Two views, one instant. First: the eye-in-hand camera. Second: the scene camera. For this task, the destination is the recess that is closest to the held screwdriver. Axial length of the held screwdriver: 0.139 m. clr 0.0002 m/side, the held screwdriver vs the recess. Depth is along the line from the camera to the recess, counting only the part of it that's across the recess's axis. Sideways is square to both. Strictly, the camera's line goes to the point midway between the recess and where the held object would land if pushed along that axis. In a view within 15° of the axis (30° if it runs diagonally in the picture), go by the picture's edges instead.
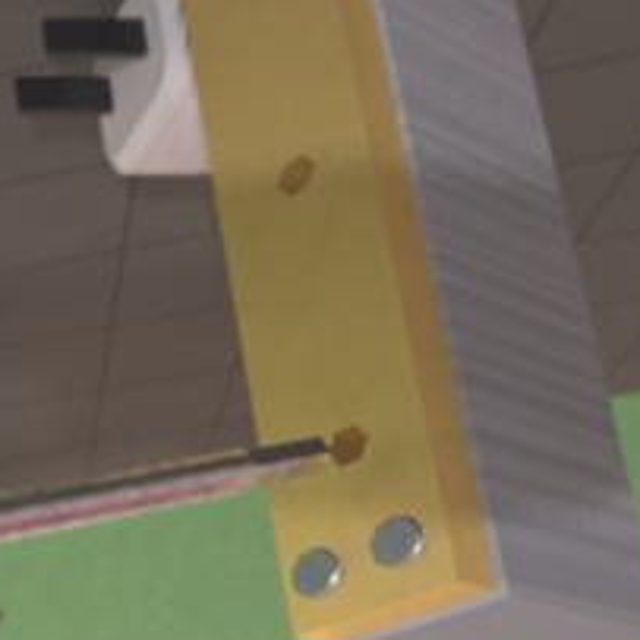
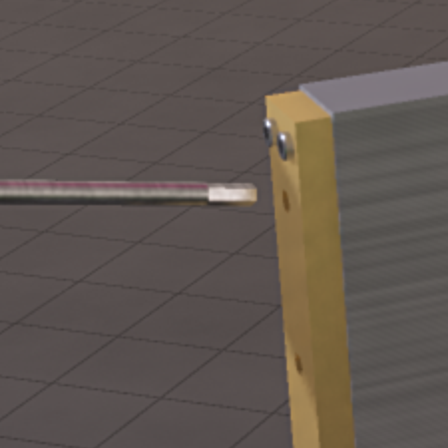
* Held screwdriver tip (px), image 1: [316, 455]
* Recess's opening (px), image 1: [347, 445]
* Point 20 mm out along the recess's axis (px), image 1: [220, 407]
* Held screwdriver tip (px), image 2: [252, 194]
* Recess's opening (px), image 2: [285, 201]
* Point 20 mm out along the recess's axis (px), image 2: [177, 220]
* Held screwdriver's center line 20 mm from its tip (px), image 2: [152, 193]
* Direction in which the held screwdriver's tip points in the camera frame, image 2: [0.76, 0.02, 0.65]
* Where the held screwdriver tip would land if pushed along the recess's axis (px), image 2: [284, 189]
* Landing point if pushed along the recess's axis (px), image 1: [353, 466]
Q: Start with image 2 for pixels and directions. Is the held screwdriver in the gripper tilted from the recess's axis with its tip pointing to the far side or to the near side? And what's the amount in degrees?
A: Far side, 17 deg
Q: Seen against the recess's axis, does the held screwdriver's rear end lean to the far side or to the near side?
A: Near side
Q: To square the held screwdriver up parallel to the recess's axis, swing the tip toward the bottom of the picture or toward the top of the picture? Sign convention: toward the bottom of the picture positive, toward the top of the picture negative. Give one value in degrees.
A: -9
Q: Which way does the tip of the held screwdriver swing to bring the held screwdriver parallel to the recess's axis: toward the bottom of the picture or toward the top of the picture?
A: Up
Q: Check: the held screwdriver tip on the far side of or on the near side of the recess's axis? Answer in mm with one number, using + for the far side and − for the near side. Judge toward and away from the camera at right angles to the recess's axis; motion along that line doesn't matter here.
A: -0.7
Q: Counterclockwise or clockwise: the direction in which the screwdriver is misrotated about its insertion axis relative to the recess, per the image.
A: clockwise
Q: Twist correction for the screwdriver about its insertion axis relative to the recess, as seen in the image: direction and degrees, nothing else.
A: counterclockwise 13°
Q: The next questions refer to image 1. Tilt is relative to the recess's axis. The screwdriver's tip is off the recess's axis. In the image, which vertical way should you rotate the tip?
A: Down
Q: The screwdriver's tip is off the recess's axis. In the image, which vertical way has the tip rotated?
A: Up
